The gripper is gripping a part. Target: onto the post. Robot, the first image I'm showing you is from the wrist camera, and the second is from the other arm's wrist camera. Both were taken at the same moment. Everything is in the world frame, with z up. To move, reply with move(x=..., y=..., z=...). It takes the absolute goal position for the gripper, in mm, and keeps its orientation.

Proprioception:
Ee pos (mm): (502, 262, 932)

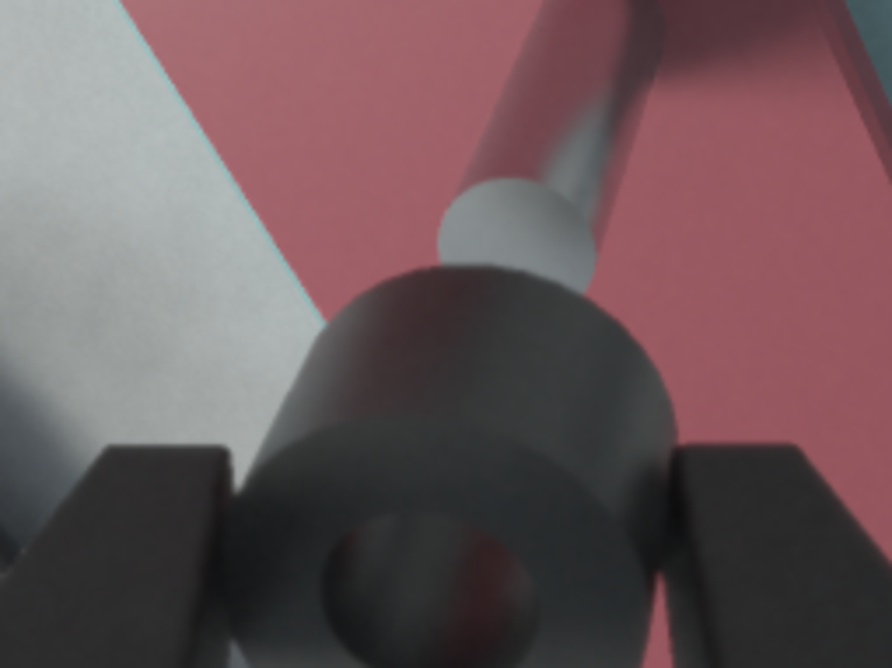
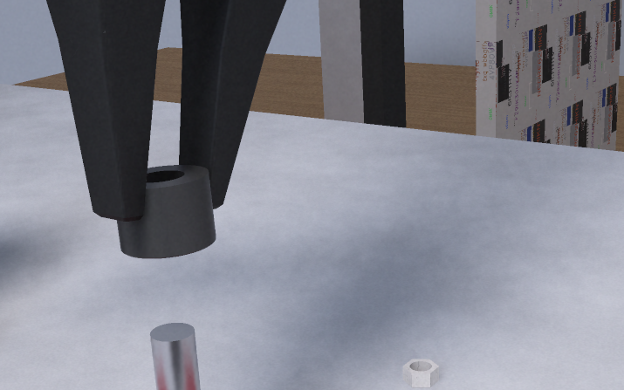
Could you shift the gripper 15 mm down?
move(x=502, y=262, z=917)
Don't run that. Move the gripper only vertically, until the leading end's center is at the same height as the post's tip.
move(x=502, y=262, z=912)
